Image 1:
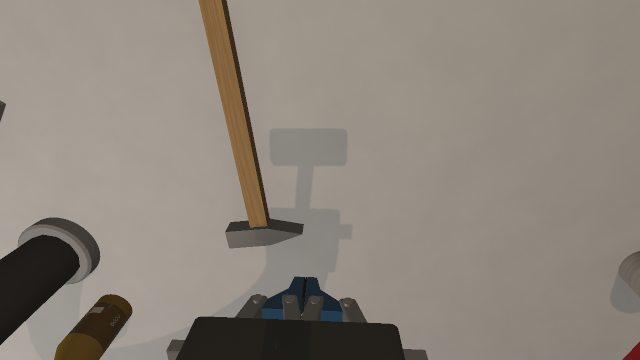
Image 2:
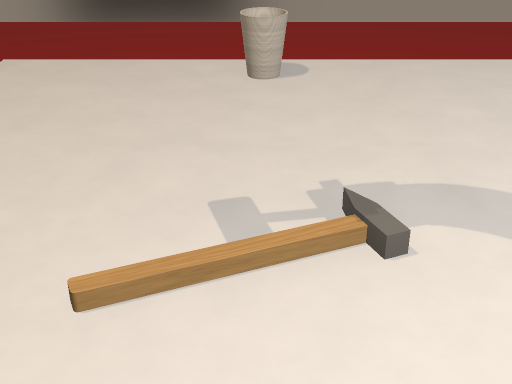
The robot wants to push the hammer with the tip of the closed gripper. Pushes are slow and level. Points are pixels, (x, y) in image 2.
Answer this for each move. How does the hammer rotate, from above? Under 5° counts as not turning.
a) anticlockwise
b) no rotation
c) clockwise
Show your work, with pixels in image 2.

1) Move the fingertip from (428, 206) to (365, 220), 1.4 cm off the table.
Center of mass: (352, 229)
Looking along the push, its line passes 0.4 cm right of the center of mass.
That leaves almost no lever to turn it.
Answer: b
